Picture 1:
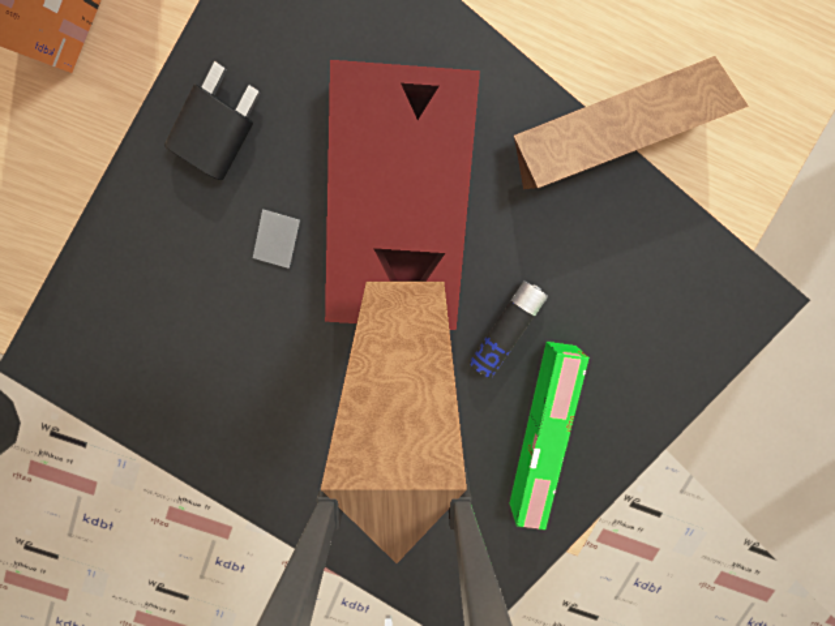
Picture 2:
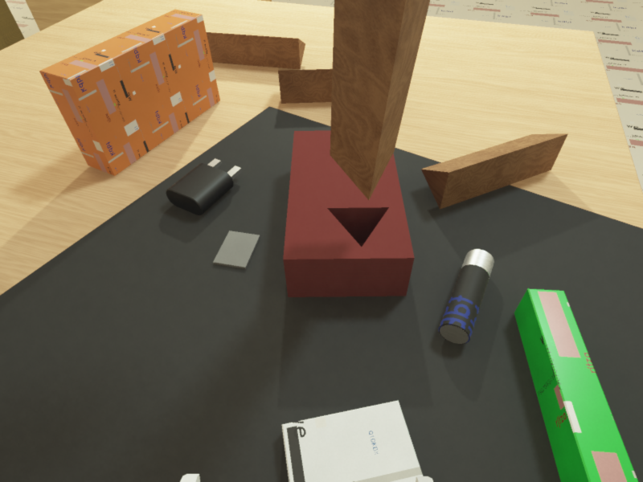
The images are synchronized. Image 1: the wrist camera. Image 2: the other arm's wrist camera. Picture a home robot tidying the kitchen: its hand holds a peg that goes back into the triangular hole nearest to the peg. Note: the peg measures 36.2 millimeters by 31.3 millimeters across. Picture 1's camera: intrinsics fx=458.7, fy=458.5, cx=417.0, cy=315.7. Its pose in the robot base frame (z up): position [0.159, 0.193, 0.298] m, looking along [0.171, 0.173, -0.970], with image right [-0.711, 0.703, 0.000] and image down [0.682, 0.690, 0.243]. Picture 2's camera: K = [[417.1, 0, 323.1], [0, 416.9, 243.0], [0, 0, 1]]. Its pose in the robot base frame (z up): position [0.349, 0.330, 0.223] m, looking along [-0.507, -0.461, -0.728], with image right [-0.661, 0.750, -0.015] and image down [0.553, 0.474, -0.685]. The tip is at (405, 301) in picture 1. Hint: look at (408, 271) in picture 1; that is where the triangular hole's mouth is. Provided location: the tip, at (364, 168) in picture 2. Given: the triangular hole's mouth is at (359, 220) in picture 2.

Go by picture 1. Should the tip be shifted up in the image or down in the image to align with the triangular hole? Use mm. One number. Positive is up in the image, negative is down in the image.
7.4
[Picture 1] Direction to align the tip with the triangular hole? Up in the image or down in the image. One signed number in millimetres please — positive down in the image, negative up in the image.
-7.4
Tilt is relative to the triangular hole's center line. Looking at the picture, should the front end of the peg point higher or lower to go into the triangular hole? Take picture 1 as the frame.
lower
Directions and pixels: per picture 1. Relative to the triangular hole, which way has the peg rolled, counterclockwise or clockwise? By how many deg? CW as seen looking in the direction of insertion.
Counterclockwise, 3.9°
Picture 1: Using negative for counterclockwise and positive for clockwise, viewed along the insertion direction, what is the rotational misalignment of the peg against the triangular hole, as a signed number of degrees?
-3.9°
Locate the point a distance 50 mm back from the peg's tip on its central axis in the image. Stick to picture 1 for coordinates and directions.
(402, 363)
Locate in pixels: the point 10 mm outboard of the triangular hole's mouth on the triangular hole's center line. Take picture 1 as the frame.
(407, 274)
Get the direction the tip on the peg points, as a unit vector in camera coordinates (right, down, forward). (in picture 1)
[0.00, -0.51, 0.86]
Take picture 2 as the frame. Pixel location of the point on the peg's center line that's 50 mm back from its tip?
(374, 99)
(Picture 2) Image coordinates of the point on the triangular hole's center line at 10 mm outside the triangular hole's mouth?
(359, 208)
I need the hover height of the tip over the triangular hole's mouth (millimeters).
46.2 mm
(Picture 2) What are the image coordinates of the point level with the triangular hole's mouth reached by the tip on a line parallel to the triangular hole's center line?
(360, 228)
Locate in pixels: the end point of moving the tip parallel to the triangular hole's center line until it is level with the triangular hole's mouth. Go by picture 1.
(407, 284)
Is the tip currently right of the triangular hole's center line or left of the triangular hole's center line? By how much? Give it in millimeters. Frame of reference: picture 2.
Right, 0.9 mm
